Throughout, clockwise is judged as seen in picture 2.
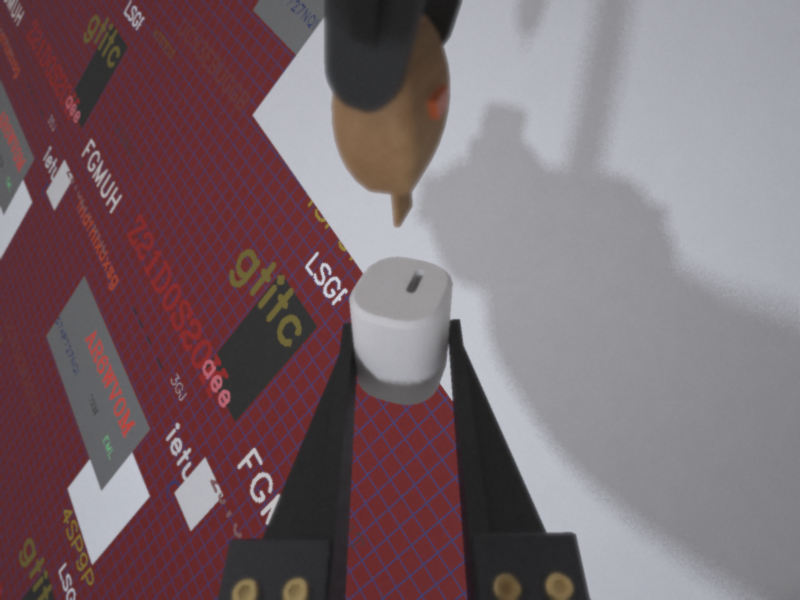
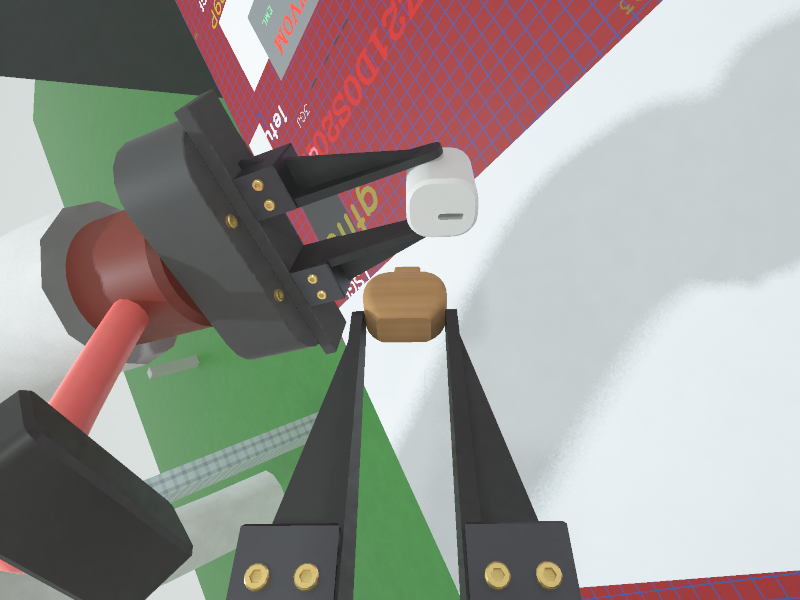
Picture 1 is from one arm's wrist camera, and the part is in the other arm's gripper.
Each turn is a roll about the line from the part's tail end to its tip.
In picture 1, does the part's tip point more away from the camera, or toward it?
away

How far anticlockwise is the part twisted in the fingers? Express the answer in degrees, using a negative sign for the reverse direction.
0
